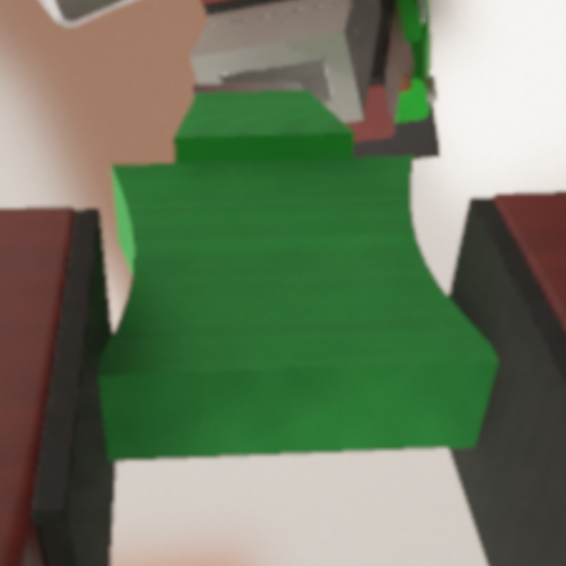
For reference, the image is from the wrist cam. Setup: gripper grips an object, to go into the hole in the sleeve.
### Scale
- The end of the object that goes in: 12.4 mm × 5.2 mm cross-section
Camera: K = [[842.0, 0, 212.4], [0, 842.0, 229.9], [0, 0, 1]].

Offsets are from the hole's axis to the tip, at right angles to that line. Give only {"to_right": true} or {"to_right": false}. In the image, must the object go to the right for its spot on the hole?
{"to_right": true}

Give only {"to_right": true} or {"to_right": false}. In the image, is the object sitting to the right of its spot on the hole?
{"to_right": false}

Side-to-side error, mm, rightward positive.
-2.9 mm

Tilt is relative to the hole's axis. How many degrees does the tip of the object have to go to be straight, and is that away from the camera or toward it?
7°, toward the camera

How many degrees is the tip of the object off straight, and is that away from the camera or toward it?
7°, away from the camera

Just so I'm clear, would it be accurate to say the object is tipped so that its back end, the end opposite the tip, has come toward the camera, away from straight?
Yes

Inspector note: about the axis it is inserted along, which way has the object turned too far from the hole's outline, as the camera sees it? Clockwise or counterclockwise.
clockwise

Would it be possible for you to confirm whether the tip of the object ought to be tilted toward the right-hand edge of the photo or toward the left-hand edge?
It ought to be tilted toward the right-hand edge.

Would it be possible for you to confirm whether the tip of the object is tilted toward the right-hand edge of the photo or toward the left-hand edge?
It is tilted toward the left-hand edge.

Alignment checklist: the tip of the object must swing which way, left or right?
right
